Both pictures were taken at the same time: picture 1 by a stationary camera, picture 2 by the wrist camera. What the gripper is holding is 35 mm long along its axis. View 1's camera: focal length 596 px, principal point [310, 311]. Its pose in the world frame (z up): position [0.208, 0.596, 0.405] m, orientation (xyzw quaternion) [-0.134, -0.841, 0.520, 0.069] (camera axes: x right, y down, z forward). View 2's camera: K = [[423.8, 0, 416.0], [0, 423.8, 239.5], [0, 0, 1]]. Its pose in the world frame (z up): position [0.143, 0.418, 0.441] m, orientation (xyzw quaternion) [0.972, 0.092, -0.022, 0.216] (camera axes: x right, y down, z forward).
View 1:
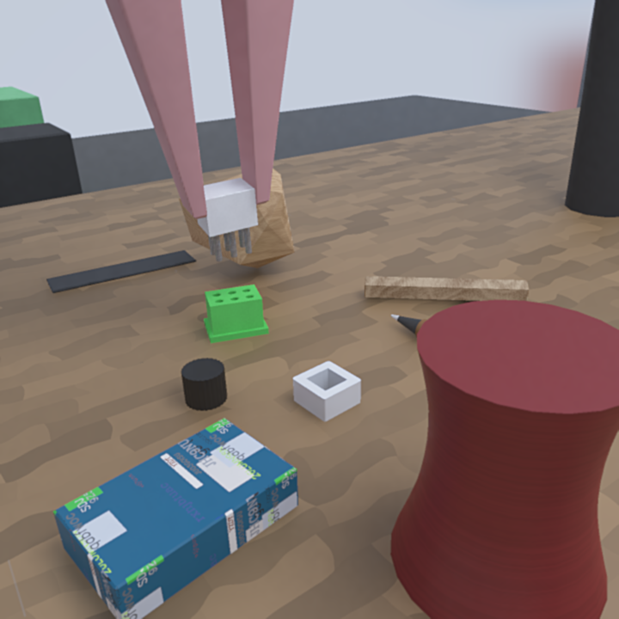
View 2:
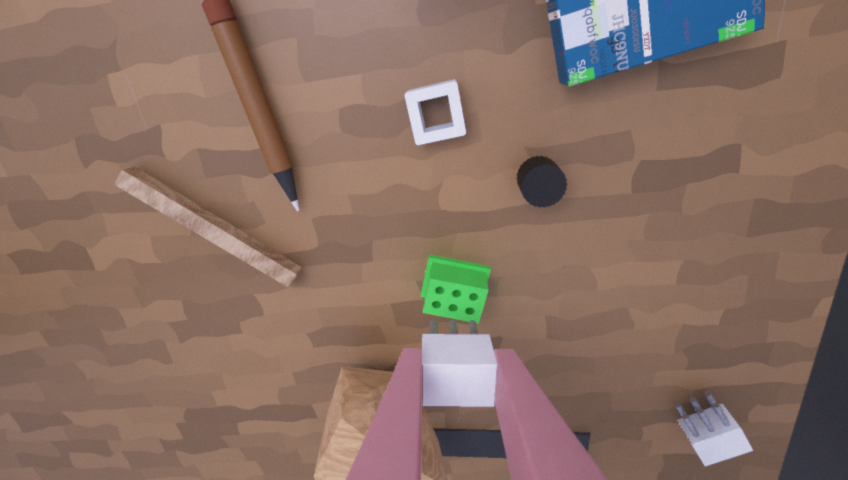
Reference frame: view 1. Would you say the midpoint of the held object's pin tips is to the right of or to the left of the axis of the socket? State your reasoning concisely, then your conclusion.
Tip at [231, 253], socket at [232, 295]
Gap along the axis ≈ 23.7 mm
Pushed straight in, it lands at [235, 295]
Its miss has a component of 2.1 px to the right
Scale that way ≈ 1.91 px/mm
Offset = 2.1 / 1.91 = 1.1 mm
Final answer: Right

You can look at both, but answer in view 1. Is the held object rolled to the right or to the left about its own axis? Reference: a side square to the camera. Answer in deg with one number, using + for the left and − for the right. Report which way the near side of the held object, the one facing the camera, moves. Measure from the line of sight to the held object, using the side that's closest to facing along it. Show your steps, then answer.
Across its tip, its midline runs from [214, 257] to [247, 248]
Square to the camera, that would run from [213, 254] to [249, 251]
So it's rolled about 18° to the right
Final answer: -18

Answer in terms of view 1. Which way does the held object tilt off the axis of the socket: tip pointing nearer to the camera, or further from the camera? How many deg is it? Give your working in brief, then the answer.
Tip at [231, 253]
30 mm back along its center line: [224, 197]
If it were straight, that would be at [226, 195]
The difference has a component of 1.9 px nearer to the camera
At about 0.56 px/mm, that's 1.9 / 0.56 = 3.4 mm
Its back end leans asin(3.4 / 30) = 7° that way, so its tip points further from the camera
Final answer: 7° further

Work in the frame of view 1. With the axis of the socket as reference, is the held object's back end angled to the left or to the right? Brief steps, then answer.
Tip at [231, 253]
30 mm back along its center line: [224, 197]
If it were straight, that would be at [226, 195]
The difference has a component of 1.7 px to the left
At about 2.08 px/mm, that's 1.7 / 2.08 = 0.8 mm
Its back end leans asin(0.8 / 30) = 2° that way, so its tip points to the right
Final answer: Left

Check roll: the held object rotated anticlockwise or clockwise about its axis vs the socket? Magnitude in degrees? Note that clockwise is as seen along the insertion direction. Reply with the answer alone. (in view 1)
10° anticlockwise
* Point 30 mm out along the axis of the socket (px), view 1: [228, 241]
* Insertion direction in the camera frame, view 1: [0.02, 0.89, 0.45]
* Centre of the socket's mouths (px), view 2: [454, 301]
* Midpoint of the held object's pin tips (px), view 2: [452, 331]
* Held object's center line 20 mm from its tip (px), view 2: [455, 360]
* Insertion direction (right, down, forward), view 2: [0.08, -0.42, 0.91]
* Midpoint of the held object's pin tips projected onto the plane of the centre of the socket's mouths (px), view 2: [452, 300]

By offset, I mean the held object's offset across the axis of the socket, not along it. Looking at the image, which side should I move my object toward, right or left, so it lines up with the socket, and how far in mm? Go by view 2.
Right, 1.0 mm

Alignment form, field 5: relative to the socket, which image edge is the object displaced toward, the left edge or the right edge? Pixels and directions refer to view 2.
Left edge

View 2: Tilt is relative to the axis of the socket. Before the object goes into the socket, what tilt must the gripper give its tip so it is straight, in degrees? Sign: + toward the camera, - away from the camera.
+6°

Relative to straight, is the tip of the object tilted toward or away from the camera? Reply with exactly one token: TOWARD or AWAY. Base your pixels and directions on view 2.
AWAY
